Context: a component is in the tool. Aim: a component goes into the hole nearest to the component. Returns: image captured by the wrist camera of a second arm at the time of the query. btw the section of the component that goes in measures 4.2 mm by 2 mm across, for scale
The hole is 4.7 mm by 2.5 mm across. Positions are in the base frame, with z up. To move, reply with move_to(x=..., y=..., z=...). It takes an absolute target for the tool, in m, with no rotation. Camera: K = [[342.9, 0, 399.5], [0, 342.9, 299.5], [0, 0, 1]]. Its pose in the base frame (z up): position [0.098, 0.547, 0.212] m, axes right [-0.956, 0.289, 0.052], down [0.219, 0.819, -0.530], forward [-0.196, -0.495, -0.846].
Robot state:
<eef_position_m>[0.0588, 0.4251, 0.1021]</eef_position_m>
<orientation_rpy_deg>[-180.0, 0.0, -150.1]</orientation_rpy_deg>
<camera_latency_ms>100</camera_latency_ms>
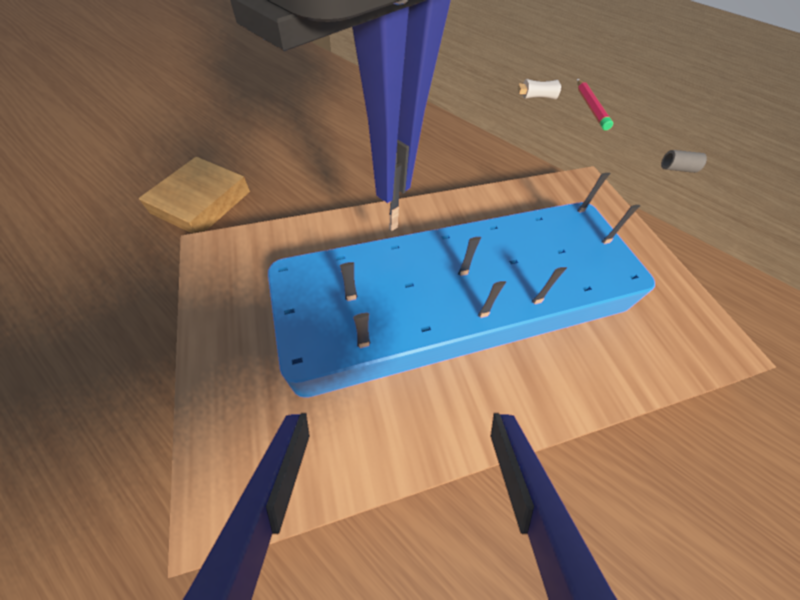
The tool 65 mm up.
move_to(x=0.0588, y=0.4251, z=0.1671)
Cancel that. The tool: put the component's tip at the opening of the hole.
move_to(x=0.0589, y=0.4296, z=0.0918)
